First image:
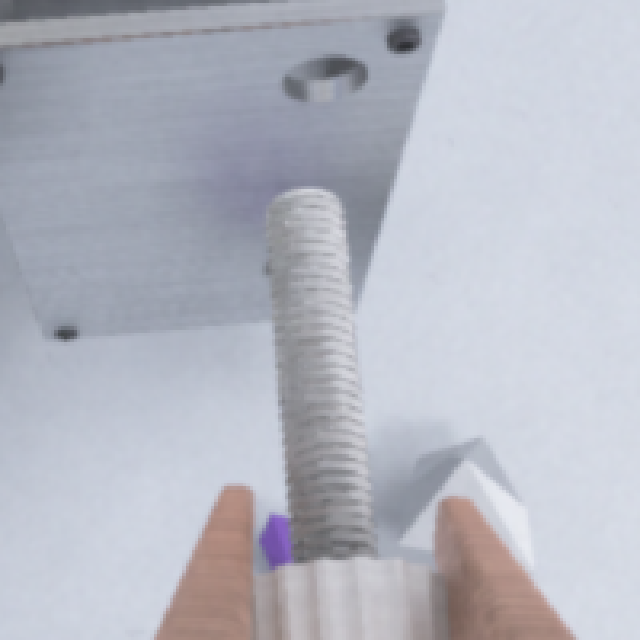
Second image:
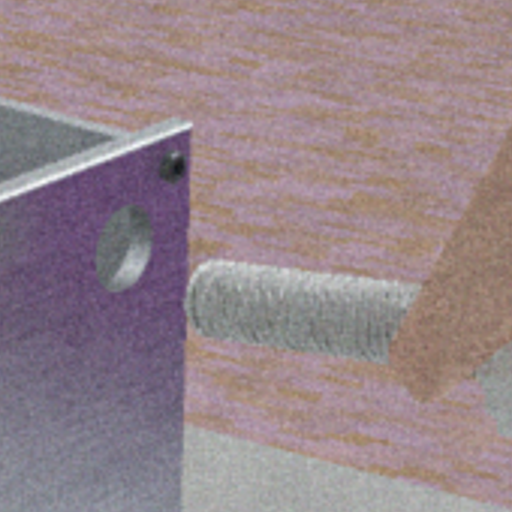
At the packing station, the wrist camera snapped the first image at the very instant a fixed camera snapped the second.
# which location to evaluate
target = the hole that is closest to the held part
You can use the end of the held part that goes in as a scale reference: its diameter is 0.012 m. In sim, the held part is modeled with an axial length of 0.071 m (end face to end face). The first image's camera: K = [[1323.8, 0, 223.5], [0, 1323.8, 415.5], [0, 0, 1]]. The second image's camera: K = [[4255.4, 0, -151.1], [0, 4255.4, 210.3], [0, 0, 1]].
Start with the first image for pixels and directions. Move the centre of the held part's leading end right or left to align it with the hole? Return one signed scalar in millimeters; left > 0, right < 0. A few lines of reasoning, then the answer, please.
Leading end at (303, 209), hole at (324, 80)
Gap along the axis ≈ 20.9 mm
Pushed straight in, it lands at (288, 86)
Its miss has a component of 37.1 px left
Scale that way ≈ 6.52 px/mm
Offset = 37.1 / 6.52 = 5.7 mm
Answer: -5.7

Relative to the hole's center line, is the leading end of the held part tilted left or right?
Right

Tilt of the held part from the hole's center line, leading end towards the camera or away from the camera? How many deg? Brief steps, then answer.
If it were straight, the held part would be seen about 65° from end-on
It's seen about 56° from end-on
Its rear end leans 65 - 56 = 9° towards the camera, so its leading end points away from the camera
Answer: Away, 9 deg
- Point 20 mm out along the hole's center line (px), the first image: (340, 198)
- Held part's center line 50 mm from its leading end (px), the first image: (331, 521)
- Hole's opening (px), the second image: (124, 248)
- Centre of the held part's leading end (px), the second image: (210, 298)
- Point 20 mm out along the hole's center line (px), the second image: (229, 280)
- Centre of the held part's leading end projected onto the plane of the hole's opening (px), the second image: (100, 265)
